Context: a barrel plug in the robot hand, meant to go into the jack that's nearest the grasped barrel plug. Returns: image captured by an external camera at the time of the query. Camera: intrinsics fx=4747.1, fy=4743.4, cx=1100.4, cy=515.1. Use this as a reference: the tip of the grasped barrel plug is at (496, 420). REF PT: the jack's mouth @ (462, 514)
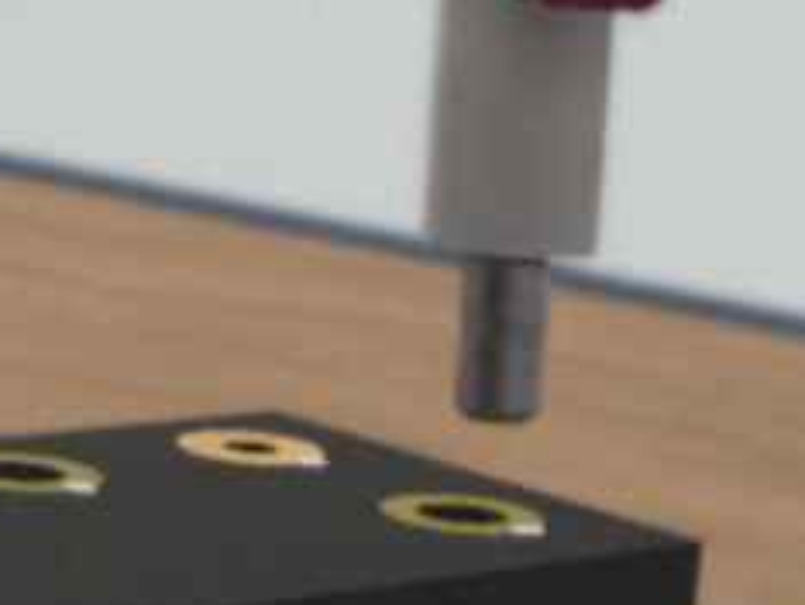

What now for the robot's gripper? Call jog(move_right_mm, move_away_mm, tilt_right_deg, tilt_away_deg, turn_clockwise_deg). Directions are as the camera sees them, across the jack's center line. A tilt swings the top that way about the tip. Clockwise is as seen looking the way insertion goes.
jog(-1.5, 4.2, 2, -4, 0)
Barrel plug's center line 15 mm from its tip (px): (513, 184)
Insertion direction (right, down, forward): [-0.13, 0.97, 0.20]
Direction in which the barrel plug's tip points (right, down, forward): [-0.09, 0.99, 0.14]
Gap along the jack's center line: 7 mm
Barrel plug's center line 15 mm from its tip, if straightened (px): (520, 187)
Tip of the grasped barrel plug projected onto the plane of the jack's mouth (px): (484, 531)
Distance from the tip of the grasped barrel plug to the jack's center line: 5 mm
